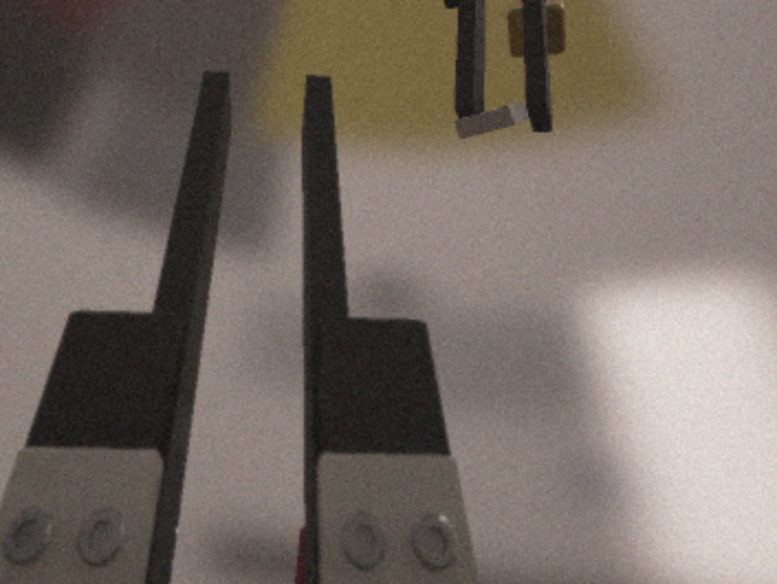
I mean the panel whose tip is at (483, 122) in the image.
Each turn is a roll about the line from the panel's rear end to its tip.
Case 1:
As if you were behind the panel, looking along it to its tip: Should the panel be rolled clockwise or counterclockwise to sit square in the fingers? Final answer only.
Counterclockwise
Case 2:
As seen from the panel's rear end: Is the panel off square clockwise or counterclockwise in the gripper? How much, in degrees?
13° clockwise
